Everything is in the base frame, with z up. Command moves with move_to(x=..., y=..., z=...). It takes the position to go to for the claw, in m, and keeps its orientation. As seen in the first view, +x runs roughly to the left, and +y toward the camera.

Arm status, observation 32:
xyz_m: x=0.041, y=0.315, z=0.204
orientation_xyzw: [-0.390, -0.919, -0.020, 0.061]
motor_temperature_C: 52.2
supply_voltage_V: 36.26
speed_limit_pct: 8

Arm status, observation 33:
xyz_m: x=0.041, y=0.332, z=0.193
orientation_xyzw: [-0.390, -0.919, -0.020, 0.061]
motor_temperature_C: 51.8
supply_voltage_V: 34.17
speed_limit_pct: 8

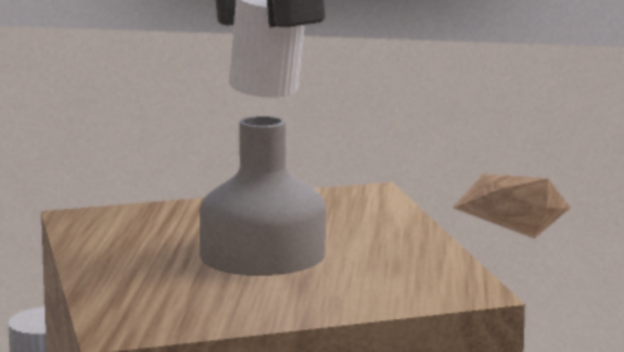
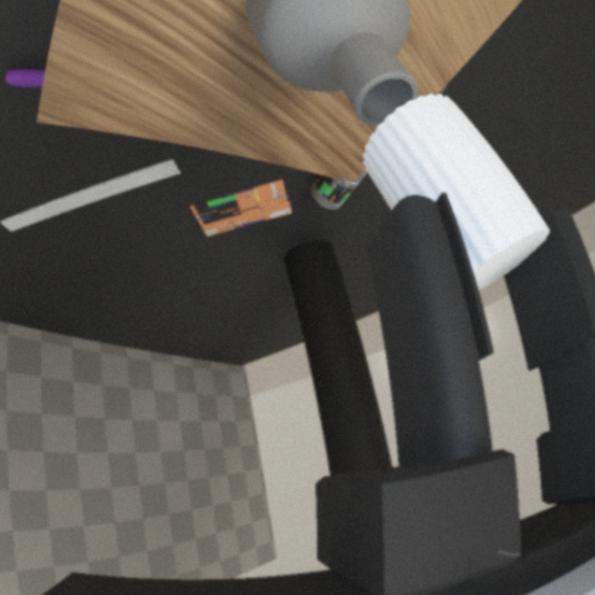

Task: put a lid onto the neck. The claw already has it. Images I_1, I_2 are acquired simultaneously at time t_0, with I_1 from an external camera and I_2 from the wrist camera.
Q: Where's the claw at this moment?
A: x=0.041, y=0.332, z=0.193
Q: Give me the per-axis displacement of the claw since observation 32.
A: x=0.000, y=0.017, z=-0.011
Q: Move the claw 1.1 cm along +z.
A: move_to(x=0.041, y=0.332, z=0.204)
